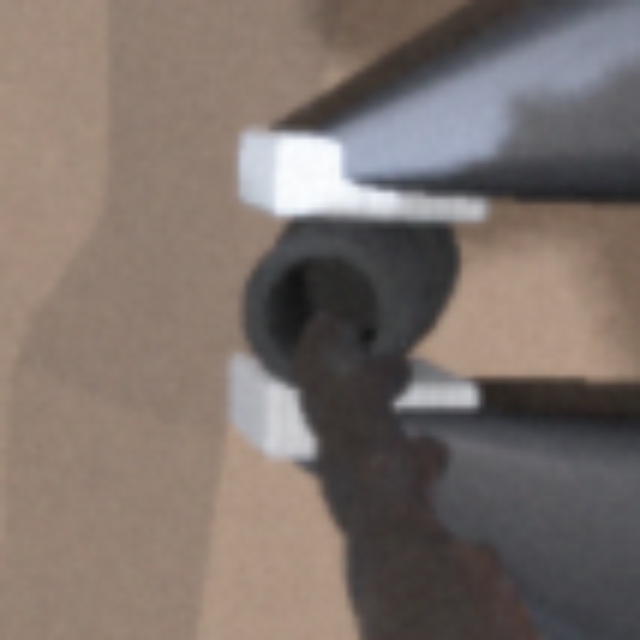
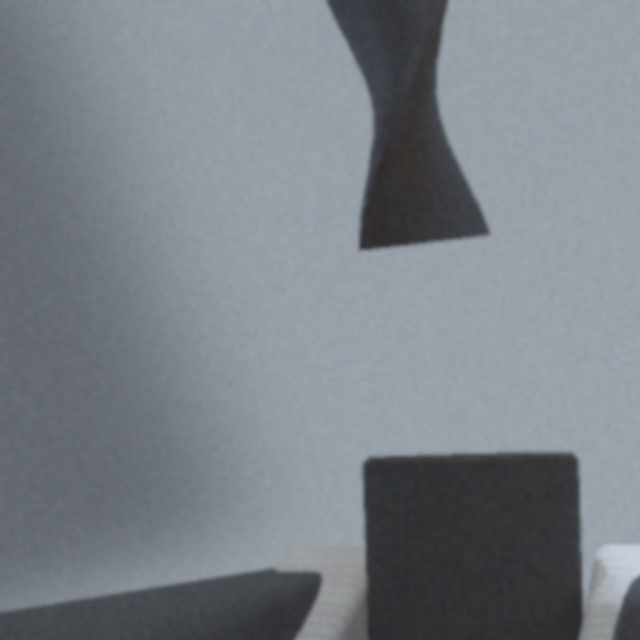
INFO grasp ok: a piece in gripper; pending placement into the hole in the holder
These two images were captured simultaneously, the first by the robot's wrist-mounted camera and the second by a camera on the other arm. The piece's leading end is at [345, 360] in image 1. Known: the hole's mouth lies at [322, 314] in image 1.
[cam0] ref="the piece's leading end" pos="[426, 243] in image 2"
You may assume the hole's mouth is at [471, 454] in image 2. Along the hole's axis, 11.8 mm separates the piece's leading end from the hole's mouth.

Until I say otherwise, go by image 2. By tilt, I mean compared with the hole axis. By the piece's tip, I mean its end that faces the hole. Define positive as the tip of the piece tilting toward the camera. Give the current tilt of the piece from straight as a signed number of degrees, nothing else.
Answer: -10
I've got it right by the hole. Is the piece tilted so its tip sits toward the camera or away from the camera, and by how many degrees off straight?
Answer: Tip away from the camera, 10°
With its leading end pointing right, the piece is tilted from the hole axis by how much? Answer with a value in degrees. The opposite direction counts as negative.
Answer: 7
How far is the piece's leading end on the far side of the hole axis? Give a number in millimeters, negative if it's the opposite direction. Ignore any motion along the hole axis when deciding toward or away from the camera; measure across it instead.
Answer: -3
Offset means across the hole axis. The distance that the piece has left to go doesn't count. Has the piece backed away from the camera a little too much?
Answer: No
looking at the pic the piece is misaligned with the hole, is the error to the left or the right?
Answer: to the left
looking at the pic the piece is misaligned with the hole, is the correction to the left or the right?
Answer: to the right
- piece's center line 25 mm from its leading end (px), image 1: [380, 455]
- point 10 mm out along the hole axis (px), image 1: [305, 331]
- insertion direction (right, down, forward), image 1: [0.17, -0.10, 0.98]
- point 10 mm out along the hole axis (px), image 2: [466, 282]
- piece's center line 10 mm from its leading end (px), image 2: [397, 56]
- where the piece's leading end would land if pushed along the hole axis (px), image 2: [433, 454]
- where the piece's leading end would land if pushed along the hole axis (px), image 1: [362, 338]
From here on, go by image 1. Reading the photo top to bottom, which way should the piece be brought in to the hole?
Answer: Toward the top
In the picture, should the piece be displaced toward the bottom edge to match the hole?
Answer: No
